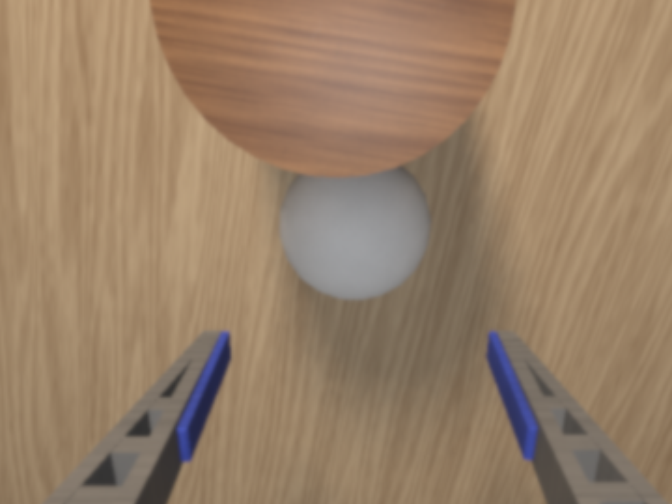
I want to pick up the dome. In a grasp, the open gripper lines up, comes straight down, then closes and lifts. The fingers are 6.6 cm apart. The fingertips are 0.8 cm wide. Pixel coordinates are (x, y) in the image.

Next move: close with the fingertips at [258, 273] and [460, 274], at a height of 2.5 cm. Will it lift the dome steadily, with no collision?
No.
